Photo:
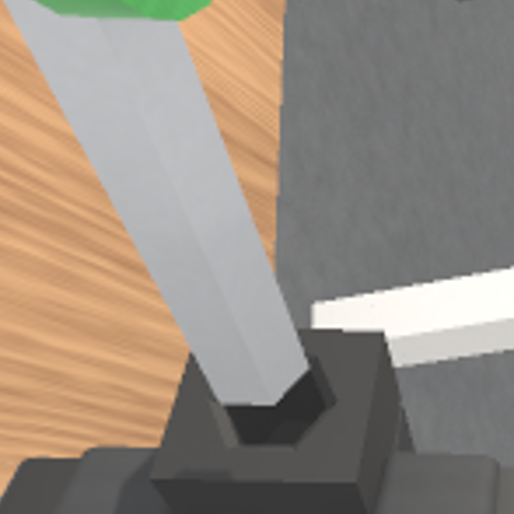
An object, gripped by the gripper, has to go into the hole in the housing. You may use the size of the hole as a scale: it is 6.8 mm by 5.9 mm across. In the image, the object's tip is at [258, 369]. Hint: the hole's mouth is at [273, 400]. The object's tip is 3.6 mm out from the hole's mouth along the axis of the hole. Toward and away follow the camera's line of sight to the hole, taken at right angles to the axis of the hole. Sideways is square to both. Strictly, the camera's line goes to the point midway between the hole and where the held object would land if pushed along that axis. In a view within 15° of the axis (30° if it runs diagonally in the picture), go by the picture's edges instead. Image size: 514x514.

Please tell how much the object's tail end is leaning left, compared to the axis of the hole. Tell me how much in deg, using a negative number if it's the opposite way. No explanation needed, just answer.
0

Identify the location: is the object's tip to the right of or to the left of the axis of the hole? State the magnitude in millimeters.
0 mm

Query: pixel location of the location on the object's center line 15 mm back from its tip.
[183, 203]

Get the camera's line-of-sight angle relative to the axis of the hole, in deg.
36

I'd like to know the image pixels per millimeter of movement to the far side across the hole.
12.5

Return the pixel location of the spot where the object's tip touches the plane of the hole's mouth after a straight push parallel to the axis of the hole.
[273, 400]

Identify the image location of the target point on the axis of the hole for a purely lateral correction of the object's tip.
[258, 369]
